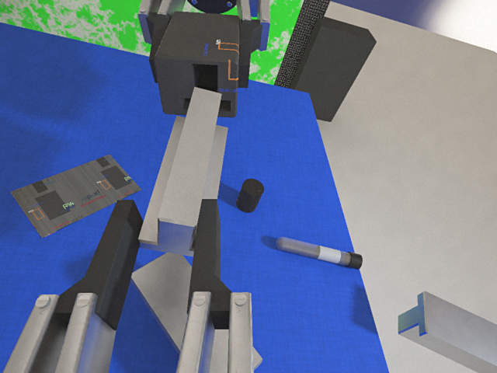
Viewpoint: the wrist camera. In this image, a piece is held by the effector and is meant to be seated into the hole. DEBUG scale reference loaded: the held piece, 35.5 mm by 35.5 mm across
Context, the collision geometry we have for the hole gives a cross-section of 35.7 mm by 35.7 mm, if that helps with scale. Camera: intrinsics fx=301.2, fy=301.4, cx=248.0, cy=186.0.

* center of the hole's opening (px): (205, 88)
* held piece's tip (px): (204, 111)
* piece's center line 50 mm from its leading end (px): (191, 169)
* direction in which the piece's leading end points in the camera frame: [0.07, -0.80, 0.59]
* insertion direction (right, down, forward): [-0.01, -0.75, 0.67]
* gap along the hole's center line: 23 mm
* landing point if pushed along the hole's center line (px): (207, 92)
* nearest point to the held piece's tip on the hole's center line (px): (202, 107)
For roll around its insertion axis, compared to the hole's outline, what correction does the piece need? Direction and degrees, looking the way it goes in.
Counterclockwise 11°
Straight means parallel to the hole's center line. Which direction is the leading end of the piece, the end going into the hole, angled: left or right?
right
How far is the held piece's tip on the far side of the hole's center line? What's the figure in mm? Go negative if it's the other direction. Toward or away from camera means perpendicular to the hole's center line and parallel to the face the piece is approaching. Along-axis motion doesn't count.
3
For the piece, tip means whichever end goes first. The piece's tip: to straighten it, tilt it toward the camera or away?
Away, by 6°.
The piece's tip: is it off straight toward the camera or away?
Toward, by 6°.
